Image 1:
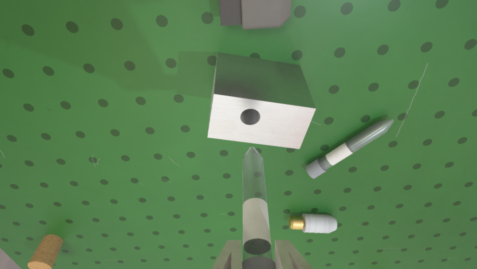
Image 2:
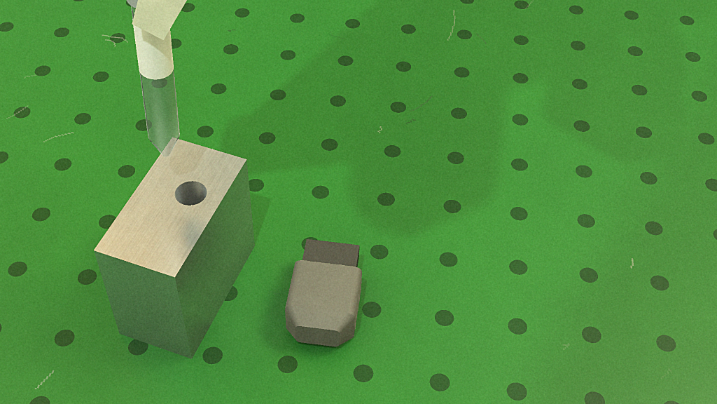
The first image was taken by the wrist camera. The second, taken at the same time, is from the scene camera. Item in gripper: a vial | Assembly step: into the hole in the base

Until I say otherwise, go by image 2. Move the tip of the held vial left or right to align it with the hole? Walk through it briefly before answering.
Tip at (166, 153), hole at (190, 193)
Gap along the axis ≈ 19.0 mm
Pushed straight in, it lands at (173, 190)
Its miss has a component of 17.2 px left
Scale that way ≈ 2.89 px/mm
Offset = 17.2 / 2.89 = 6.0 mm
Answer: right
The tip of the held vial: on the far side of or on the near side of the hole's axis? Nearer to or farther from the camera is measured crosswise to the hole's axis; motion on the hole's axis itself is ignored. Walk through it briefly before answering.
Image 2: tip at (166, 153), hole at (190, 193)
Image 1: tip at (251, 148), hole at (250, 117)
Let g be the gap along the axis, d the offset away from image 2's camera, and s the offset to the right in image 2
s ≈ -5.9 mm
In image 2 it looks 14.3 mm out along the axis: 0.66 g + 0.75 d + 0.01 s = 14.3
In image 1 it looks -0.3 mm across the axis (right is positive): -0.94 d - 0.34 s = -0.3
Solving: g = 19.0 mm, d = 2.5 mm
Answer: far side
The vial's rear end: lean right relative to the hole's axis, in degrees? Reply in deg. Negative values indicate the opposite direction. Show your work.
Tip at (166, 153)
30 mm back along its center line: (158, 88)
If it were straight, that would be at (153, 88)
The difference has a component of 4.9 px right
At about 3.26 px/mm, that's 4.9 / 3.26 = 1.5 mm
Its rear end leans asin(1.5 / 30) = 3° that way, so its tip points left
Answer: 3
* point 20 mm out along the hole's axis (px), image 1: (251, 140)
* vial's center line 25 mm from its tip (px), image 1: (253, 183)
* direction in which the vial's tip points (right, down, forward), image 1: [0.01, -0.60, 0.80]
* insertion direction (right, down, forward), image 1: [-0.01, -0.64, 0.77]
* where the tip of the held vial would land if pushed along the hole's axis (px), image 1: (250, 126)
